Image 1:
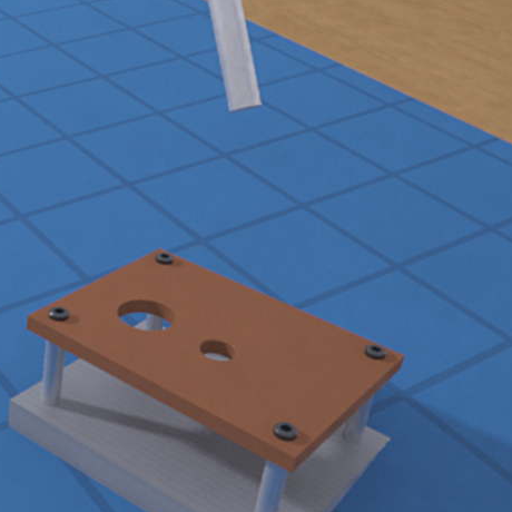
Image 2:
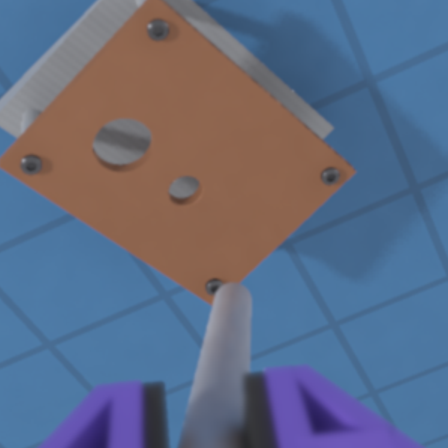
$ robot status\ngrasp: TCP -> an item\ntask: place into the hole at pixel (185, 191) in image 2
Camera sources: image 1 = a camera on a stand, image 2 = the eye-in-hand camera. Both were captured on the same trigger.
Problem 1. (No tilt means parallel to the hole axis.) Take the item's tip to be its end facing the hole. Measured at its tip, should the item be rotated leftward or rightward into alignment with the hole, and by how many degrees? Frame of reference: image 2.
Leftward, 6°

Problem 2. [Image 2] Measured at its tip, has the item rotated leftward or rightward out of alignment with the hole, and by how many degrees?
Rightward, 6°

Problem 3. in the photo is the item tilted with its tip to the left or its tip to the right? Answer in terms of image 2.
right

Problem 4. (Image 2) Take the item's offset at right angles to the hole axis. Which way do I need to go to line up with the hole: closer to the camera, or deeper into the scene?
Deeper into the scene.

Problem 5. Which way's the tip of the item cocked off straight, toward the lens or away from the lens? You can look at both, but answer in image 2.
Away
